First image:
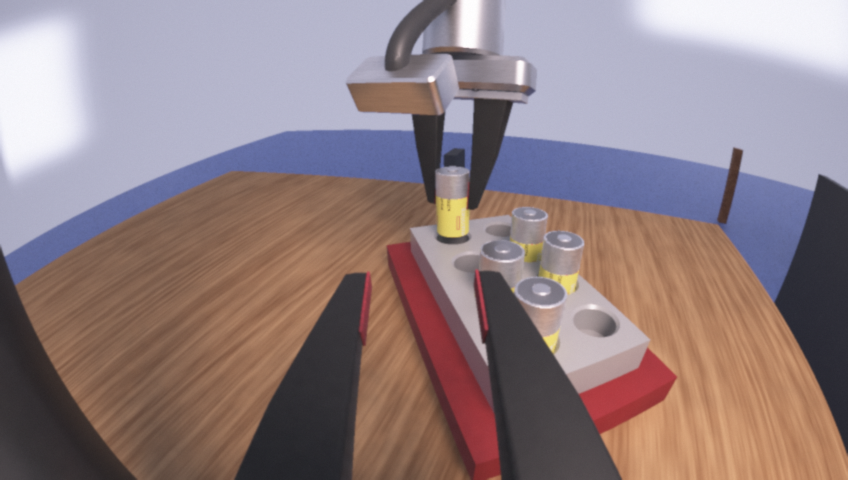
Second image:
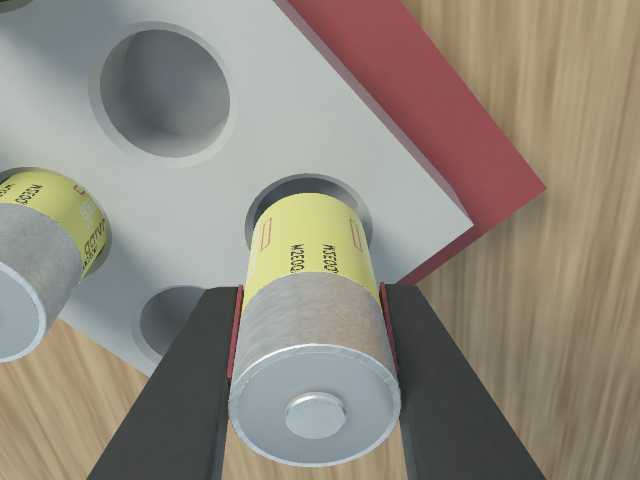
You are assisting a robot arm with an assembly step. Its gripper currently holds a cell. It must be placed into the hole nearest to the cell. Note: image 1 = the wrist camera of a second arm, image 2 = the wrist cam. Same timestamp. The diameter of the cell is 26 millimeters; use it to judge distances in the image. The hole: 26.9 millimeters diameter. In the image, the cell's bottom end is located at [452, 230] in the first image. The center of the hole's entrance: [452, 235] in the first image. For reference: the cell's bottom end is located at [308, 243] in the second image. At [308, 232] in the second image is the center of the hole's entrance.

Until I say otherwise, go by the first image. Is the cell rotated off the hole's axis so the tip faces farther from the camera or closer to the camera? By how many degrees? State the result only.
0°
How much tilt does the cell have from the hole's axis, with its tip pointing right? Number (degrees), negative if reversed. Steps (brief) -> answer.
Tip at [452, 230]
50 mm back along its center line: [452, 170]
If it were straight, that would be at [453, 170]
The difference has a component of 0.7 px left
At about 1.32 px/mm, that's 0.7 / 1.32 = 0.5 mm
Its rear end leans asin(0.5 / 50) = 1° that way, so its tip points right
Final answer: +1
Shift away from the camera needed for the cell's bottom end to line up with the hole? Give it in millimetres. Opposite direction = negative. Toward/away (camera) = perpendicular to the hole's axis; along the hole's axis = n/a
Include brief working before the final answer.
The first image: tip at [452, 230], hole at [452, 235]
The second image: tip at [308, 243], hole at [308, 232]
Let g be the gap along the axis, d the offset away from the first image's camera, and s the offset to the right in the first image
s ≈ 0.1 mm
In the first image it looks 4.3 mm out along the axis: 0.9 g + 0.44 d = 4.3
In the second image it looks 2.5 mm out along the axis: 0.49 g + 0.8 d + 0.35 s = 2.5
Solving: g = 4.7 mm, d = 0.2 mm
Final answer: -0.2
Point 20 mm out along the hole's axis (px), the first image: [452, 213]
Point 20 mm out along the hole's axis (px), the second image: [309, 279]
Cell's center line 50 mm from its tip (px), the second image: [315, 412]
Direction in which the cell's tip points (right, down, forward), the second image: [-0.04, -0.50, 0.87]
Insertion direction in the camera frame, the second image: [-0.03, -0.50, 0.87]
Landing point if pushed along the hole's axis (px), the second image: [308, 233]
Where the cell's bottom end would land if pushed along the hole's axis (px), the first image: [452, 235]
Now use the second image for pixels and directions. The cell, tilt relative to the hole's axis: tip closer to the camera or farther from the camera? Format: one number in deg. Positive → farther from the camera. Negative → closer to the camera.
0
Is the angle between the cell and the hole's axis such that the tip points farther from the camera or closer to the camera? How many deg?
0°
